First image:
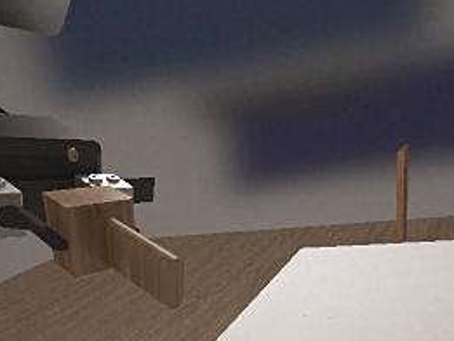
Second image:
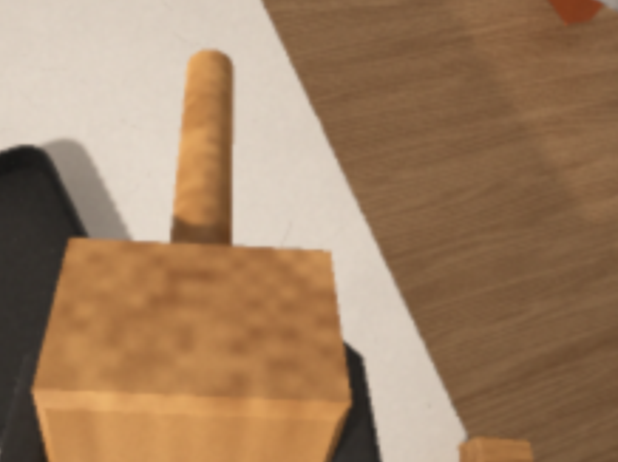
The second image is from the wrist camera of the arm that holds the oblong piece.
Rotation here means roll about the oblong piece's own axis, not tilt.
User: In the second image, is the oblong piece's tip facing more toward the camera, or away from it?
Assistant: away

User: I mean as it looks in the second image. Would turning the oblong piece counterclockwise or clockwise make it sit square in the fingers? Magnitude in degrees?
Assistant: 4° counterclockwise
